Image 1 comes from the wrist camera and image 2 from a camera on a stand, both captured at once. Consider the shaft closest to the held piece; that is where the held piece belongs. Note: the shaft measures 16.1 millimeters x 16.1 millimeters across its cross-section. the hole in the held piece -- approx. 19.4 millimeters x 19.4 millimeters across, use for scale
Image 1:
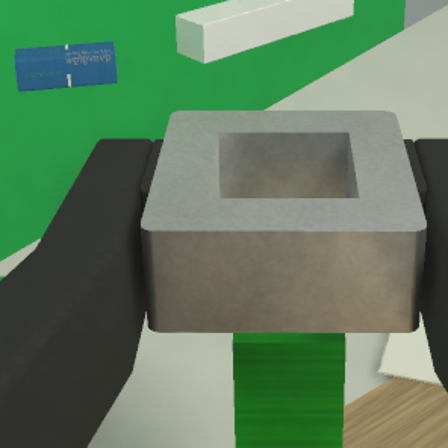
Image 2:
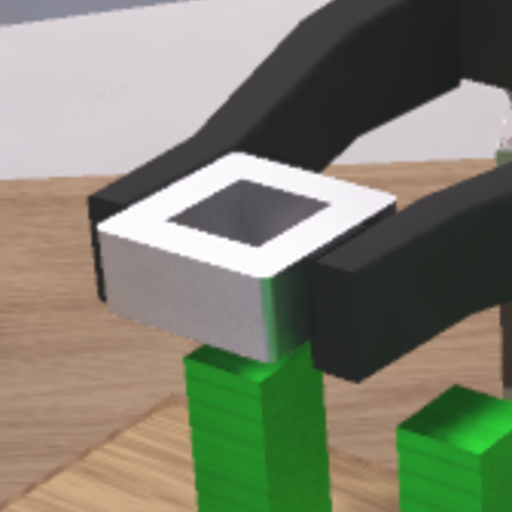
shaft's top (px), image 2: (252, 349)
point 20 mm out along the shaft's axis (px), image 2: (243, 241)
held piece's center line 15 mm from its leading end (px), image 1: (283, 164)
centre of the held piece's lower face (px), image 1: (283, 256)
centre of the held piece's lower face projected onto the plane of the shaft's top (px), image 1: (283, 312)
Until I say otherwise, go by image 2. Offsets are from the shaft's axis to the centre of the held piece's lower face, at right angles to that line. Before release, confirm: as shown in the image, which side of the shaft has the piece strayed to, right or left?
Right
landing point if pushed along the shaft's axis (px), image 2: (260, 348)
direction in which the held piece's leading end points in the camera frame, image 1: [0.00, 0.92, 0.39]
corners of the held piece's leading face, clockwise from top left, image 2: (103, 312), (241, 232), (404, 279), (272, 366)
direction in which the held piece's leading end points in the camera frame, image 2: [-0.01, 0.89, 0.46]
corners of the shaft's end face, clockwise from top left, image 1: (237, 276), (339, 276), (346, 343), (232, 343)
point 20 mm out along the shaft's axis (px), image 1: (289, 191)
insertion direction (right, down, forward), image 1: [0.00, 0.92, 0.39]
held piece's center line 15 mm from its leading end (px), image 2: (249, 213)
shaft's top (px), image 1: (288, 307)
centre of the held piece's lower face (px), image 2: (256, 295)
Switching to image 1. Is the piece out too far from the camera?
No
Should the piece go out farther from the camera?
Yes
